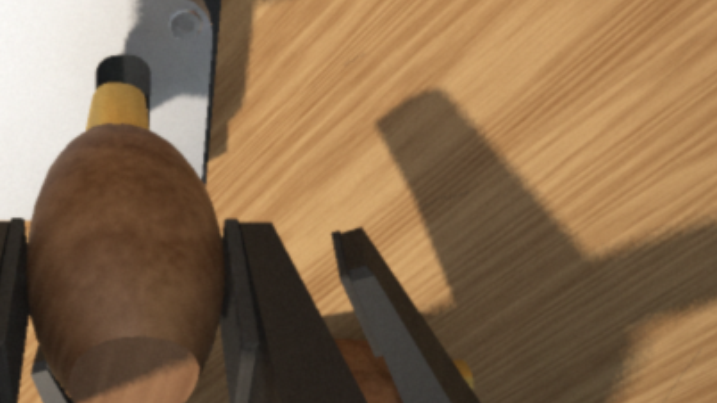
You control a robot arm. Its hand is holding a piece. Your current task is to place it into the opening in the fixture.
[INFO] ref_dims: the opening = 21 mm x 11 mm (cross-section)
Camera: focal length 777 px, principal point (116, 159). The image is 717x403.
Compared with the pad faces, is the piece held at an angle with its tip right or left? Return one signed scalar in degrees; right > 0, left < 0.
-4
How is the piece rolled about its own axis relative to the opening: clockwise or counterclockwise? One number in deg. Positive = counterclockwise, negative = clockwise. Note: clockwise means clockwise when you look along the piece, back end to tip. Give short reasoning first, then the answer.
Across its tip, its midline runs from (87, 122) to (136, 128)
Matched to the opening, that would run from (87, 126) to (137, 124)
So it's rolled about 11° clockwise
So: -11
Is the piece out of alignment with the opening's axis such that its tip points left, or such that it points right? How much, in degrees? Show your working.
Tip at (112, 125)
50 mm back along its center line: (129, 335)
If it were straight, that would be at (106, 328)
The difference has a component of 23.0 px right
At about 7.28 px/mm, that's 23.0 / 7.28 = 3.2 mm
Its back end leans asin(3.2 / 50) = 4° that way, so its tip points left
So: 4° left
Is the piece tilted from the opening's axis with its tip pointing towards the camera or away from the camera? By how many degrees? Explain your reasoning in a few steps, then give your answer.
If it were straight, the piece would be seen about 34° from end-on
It's seen about 36° from end-on
Its back end leans 36 - 34 = 2° away from the camera, so its tip points towards the camera
So: 2° towards
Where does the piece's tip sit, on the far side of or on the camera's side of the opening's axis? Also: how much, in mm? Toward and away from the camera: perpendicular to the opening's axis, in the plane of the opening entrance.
2.2 mm to the camera's side
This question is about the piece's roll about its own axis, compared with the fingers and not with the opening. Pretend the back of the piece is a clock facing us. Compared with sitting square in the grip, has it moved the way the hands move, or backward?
It has moved the way the hands move, 11°.
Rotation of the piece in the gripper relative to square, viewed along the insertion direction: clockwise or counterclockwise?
Clockwise
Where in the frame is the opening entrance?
(123, 100)
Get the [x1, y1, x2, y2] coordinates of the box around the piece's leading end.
[82, 82, 143, 164]
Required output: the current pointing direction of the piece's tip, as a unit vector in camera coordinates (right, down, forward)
[-0.05, -0.62, 0.79]
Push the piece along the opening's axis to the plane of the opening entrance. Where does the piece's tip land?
(113, 90)
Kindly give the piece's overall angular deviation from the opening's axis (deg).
4
